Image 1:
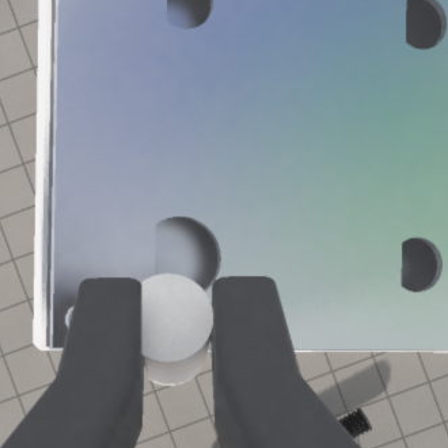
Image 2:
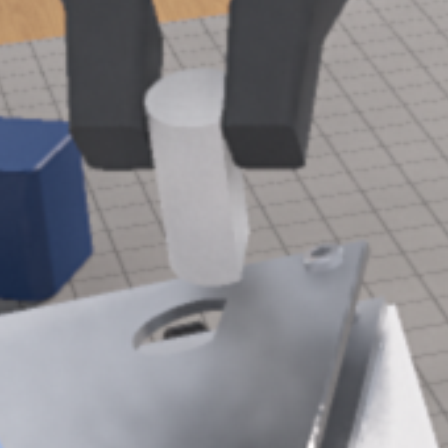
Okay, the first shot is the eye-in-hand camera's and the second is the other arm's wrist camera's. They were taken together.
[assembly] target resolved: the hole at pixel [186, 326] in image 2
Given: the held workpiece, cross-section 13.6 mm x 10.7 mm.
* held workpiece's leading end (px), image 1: [169, 348]
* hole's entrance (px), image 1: [180, 258]
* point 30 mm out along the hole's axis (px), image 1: [226, 249]
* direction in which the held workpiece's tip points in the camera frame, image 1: [0.02, 0.23, 0.97]
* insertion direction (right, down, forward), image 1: [-0.21, -0.01, 0.98]
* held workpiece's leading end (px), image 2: [217, 255]
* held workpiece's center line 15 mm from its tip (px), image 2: [205, 169]
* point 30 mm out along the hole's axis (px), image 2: [115, 125]
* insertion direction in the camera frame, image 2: [0.26, 0.85, 0.46]
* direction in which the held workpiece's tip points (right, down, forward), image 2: [0.05, 0.73, 0.68]
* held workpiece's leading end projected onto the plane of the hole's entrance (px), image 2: [222, 269]
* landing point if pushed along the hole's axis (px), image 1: [167, 347]
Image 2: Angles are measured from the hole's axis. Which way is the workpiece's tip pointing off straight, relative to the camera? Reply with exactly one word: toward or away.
away
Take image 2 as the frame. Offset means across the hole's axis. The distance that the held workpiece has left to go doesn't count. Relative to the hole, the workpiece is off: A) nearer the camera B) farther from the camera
B
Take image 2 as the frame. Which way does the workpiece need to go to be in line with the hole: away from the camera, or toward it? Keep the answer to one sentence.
It needs to go toward the camera.
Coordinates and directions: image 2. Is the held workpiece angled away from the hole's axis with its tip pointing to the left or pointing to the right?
left
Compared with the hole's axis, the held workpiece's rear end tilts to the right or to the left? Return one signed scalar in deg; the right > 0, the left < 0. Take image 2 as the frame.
+8
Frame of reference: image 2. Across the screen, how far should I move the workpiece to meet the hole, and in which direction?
7 mm to the left
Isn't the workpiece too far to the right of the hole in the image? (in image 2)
Yes
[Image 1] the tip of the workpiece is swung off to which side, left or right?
right
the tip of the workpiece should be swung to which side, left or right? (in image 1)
left
